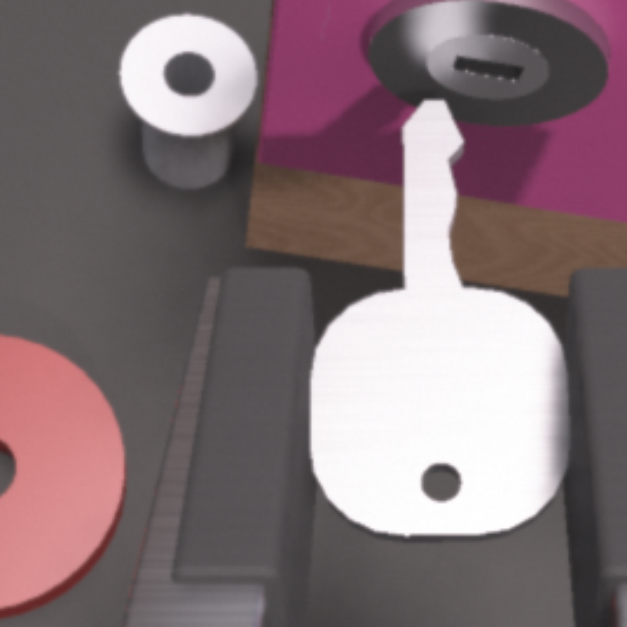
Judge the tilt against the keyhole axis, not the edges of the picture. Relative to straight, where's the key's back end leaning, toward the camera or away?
It's leaning toward the camera.
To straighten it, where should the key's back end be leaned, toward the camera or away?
It should be leaned away from the camera.
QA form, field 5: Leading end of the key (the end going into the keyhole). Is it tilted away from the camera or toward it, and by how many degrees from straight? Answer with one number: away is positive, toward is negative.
2°
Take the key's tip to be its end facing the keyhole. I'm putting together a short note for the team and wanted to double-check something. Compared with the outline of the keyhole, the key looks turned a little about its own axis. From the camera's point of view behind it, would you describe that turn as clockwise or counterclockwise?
Counterclockwise
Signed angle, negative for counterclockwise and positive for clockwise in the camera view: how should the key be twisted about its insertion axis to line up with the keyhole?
9°
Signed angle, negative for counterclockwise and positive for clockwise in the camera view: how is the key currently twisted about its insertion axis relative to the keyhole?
-9°
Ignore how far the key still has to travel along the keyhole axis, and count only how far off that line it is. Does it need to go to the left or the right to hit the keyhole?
right
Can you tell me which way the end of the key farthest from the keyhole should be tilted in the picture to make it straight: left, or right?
Left
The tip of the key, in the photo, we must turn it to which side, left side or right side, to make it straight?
right
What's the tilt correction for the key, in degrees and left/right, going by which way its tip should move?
7° right
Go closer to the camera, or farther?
Closer.
